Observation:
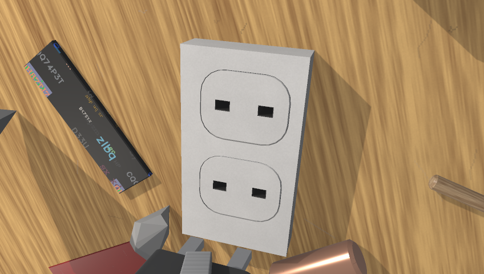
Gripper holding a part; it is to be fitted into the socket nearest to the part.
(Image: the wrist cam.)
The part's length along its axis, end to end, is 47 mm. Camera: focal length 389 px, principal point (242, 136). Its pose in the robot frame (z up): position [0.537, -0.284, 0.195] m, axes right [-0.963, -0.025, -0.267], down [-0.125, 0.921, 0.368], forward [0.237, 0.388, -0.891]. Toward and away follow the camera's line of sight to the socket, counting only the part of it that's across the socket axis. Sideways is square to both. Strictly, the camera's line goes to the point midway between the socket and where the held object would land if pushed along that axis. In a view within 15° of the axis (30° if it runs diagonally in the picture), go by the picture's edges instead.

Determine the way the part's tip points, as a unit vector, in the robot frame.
[-0.09, 0.01, -1.00]

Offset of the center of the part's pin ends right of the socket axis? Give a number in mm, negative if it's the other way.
5.1

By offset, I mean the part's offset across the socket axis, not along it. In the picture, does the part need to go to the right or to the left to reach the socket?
It needs to go to the left.

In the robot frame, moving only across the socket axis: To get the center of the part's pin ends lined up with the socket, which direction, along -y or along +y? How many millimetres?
1.3 mm -y

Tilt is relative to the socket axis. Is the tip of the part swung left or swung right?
It's swung right.

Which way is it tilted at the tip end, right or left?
right

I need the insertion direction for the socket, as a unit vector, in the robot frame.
[0.00, 0.00, -1.00]

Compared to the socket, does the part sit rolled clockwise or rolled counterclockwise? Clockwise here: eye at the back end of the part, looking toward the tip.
Counterclockwise

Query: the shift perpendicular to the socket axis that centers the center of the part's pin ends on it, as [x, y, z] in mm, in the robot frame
[5.0, -1.3, 0.0]

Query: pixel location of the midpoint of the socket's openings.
(239, 189)

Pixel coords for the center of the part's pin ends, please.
(221, 246)

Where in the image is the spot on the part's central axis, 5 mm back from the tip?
(216, 253)

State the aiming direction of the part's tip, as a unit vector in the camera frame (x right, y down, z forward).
[0.35, -0.35, 0.87]

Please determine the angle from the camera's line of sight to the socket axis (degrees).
34

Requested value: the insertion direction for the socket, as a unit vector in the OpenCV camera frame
[0.27, -0.37, 0.89]

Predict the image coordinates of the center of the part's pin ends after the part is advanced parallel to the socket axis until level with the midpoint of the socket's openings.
(248, 193)
